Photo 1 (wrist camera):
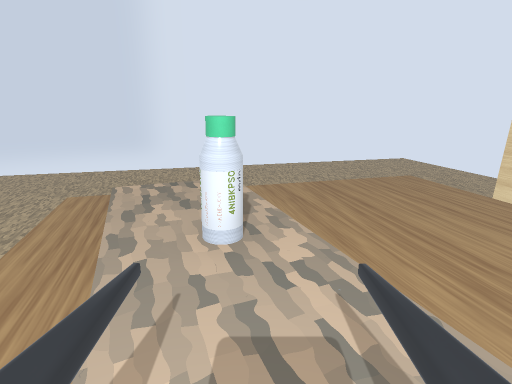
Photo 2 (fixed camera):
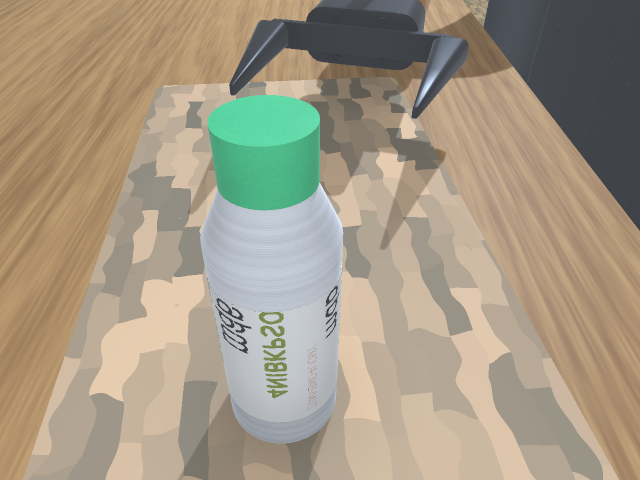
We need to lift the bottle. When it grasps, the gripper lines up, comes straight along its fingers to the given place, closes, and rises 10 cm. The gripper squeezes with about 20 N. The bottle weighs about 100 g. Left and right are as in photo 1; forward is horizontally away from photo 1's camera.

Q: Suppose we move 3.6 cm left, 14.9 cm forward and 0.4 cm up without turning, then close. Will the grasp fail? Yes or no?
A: No
